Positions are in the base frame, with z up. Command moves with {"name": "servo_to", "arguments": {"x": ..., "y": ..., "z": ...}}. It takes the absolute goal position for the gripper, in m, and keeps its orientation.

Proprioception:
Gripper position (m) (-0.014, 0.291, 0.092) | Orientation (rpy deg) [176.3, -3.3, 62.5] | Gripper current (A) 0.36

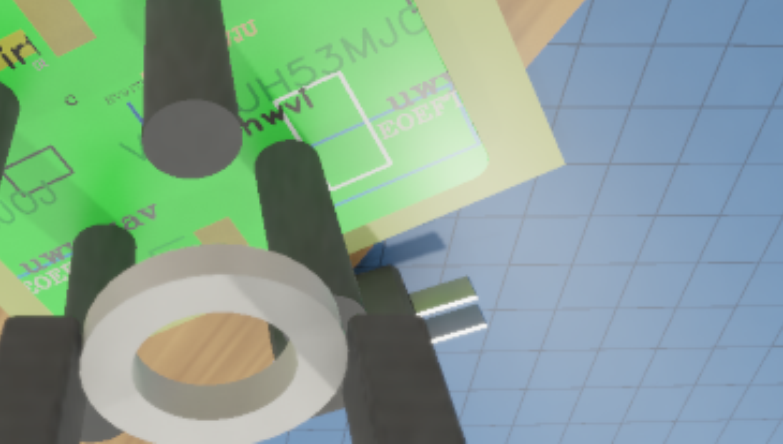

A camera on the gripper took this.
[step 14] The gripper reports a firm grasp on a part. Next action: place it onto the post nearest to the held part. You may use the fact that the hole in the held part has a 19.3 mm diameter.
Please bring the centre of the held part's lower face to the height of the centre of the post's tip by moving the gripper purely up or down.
{"name": "servo_to", "arguments": {"x": -0.014, "y": 0.291, "z": 0.057}}
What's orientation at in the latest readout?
[176.3, -3.3, 62.5]
